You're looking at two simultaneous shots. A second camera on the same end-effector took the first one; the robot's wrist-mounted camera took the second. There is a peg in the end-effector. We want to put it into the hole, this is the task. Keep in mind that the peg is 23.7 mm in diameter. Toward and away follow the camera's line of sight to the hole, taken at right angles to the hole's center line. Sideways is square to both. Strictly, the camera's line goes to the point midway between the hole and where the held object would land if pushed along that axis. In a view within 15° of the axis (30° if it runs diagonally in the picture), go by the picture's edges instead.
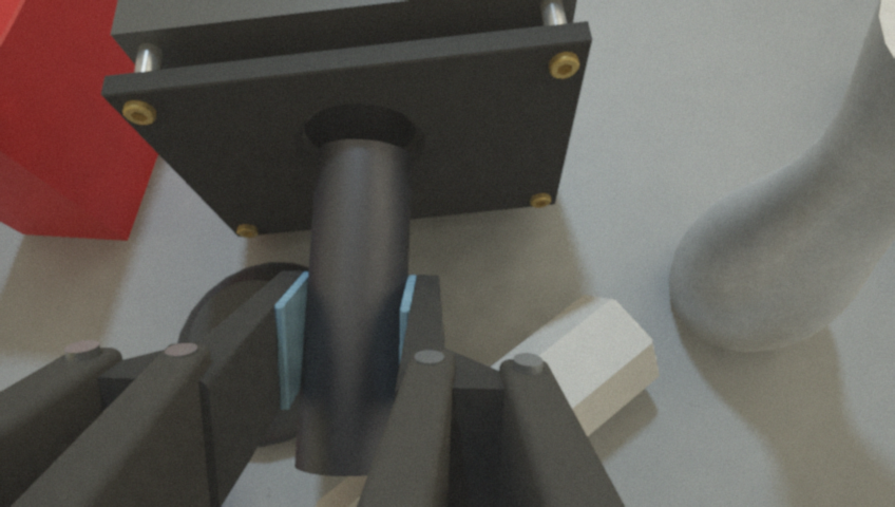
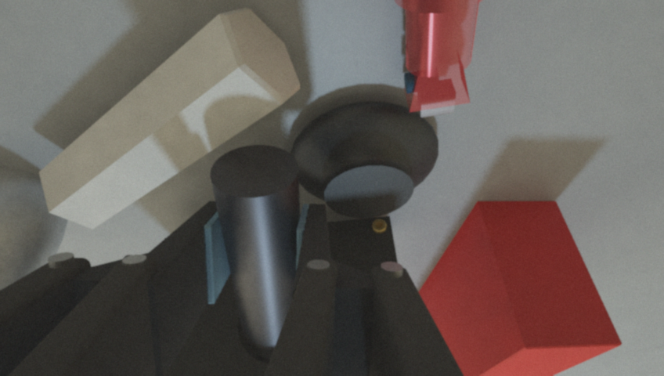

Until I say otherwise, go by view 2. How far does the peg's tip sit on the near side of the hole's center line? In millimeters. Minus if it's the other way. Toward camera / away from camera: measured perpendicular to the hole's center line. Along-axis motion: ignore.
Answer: 0.8
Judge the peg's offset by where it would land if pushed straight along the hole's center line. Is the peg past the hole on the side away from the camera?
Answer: No
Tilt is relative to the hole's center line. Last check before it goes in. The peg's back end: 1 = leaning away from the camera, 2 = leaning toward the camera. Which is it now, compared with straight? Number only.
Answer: 1
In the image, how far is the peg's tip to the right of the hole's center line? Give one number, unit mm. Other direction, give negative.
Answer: -2.0
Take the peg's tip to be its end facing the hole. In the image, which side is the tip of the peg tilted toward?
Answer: Left
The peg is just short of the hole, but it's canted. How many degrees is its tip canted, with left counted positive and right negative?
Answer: +13°
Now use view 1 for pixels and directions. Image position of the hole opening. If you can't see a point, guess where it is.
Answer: [361, 145]
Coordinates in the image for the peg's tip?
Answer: [365, 156]
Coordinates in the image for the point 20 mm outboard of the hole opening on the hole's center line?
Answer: [362, 214]
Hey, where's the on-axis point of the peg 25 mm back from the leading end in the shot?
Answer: [360, 255]
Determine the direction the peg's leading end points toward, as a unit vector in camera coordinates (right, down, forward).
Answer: [0.03, -0.99, 0.17]
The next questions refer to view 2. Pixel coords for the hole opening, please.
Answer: [278, 319]
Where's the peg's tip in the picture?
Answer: [273, 320]
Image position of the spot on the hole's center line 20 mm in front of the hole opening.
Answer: [268, 301]
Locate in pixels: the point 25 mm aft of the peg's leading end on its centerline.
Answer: [268, 280]
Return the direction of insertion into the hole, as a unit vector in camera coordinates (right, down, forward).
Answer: [0.09, 0.59, 0.81]
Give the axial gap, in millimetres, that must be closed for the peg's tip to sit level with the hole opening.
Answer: 4.7 mm
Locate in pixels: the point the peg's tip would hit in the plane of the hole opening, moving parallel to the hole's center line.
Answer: [275, 324]
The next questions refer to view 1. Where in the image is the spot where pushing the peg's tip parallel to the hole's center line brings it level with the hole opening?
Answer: [365, 141]
